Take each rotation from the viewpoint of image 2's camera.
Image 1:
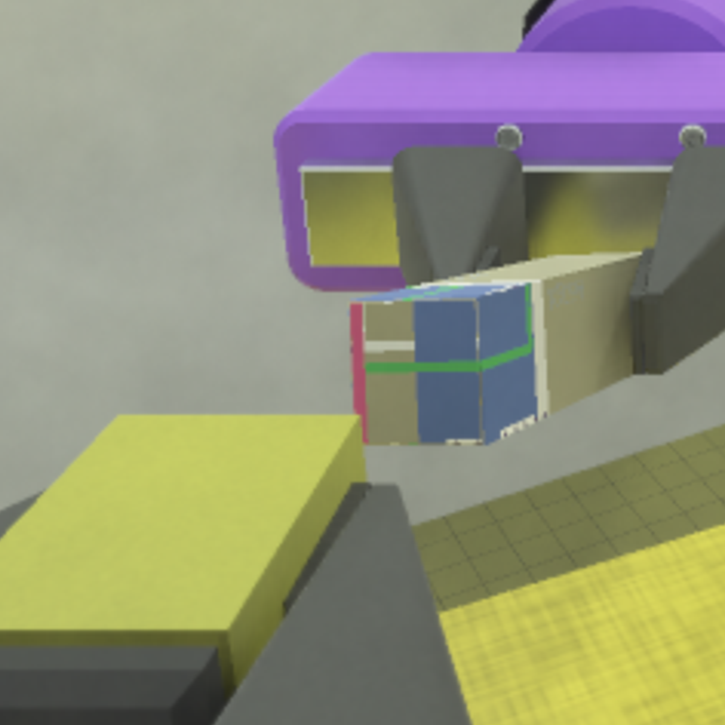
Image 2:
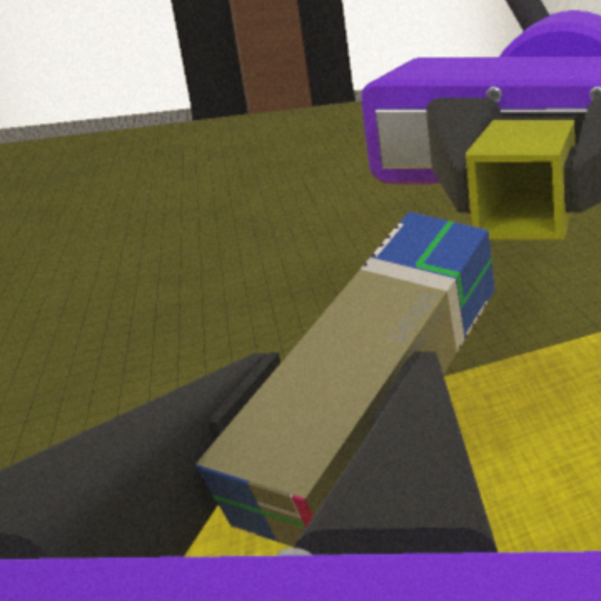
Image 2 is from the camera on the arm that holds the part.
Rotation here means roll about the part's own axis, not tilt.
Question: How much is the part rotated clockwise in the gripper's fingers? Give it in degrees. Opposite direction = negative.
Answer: 4
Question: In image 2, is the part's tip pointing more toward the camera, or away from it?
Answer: away
